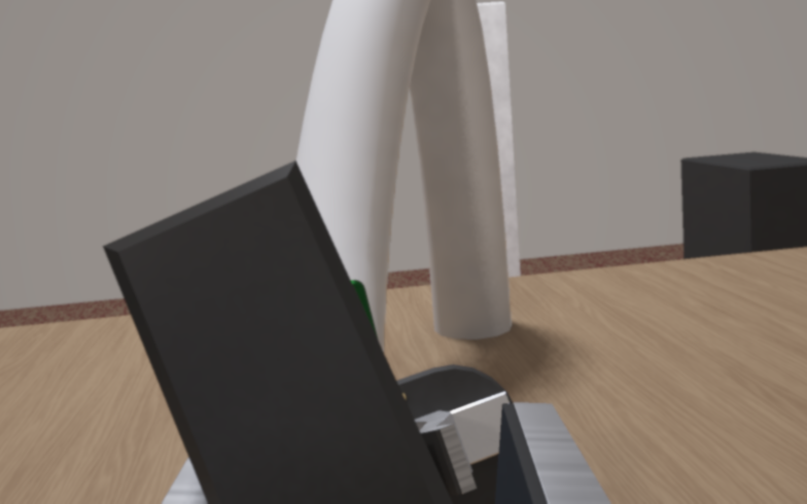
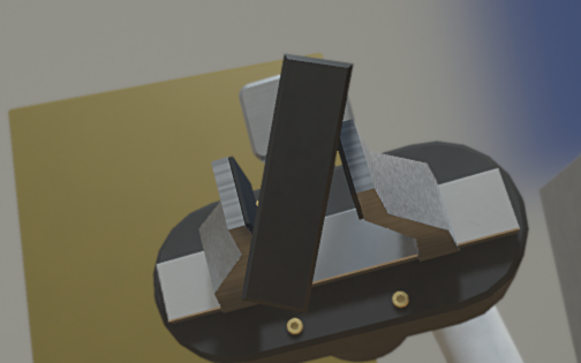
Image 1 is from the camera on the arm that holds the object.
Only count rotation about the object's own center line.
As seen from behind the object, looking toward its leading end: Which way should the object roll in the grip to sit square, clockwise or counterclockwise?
Clockwise
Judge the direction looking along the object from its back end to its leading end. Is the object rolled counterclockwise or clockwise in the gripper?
Counterclockwise
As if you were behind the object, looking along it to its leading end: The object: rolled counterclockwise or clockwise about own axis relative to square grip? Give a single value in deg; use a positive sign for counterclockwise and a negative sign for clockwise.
27
